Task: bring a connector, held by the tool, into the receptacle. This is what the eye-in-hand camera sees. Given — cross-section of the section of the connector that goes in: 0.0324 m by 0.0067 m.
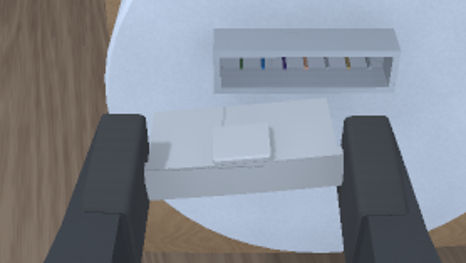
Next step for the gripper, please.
Swing the connector's back end 3 deg away from the camera, pivoting on its leading end. Roll it 5 deg clockwise, as seen from its back end. Move the connector 13.1 mm right and 5.0 mm toward the camera. Then push it straight in.

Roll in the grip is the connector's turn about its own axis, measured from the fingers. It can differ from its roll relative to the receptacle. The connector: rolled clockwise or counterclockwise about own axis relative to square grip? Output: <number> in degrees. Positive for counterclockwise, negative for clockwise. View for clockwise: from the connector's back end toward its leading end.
5

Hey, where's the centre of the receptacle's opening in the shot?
x=306, y=72

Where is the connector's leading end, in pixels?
x=241, y=118

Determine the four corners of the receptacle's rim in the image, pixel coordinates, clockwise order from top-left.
x=220, y=57, x=393, y=56, x=388, y=87, x=221, y=88

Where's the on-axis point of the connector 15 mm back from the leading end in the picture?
x=243, y=171

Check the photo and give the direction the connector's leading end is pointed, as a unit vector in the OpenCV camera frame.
[-0.01, -0.51, 0.86]

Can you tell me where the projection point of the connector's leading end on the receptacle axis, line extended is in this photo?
x=309, y=93

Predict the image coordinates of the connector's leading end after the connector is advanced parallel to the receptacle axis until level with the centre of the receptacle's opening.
x=241, y=97
